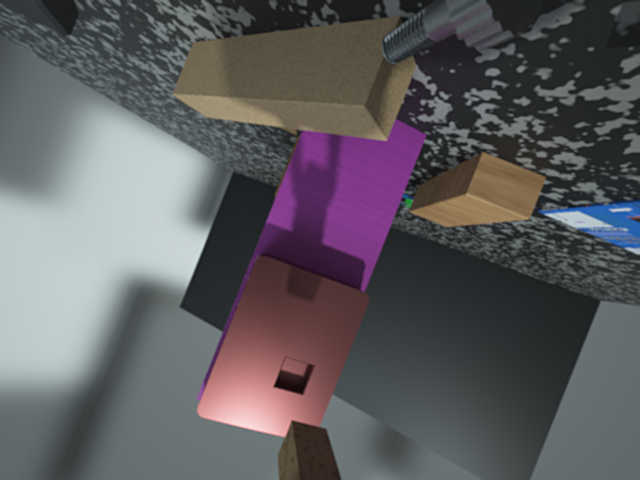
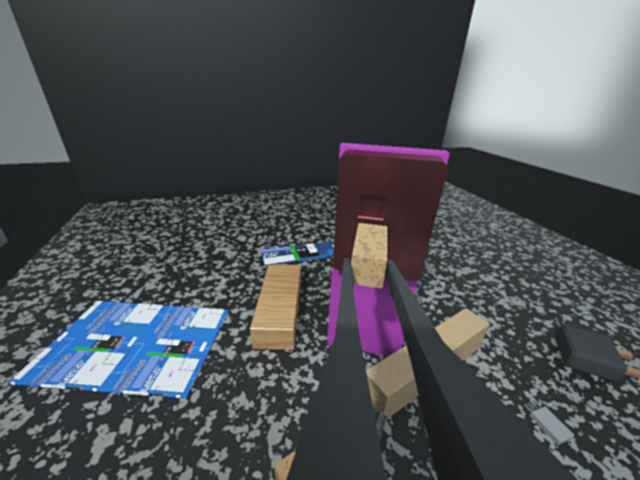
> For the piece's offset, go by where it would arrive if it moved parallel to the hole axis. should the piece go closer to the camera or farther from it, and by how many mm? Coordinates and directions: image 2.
farther from the camera, 1.0 mm
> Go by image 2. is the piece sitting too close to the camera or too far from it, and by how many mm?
too close to the camera, 1.0 mm
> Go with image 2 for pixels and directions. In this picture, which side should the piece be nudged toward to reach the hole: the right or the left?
It should be nudged toward the left.
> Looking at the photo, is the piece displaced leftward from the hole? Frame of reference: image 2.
No
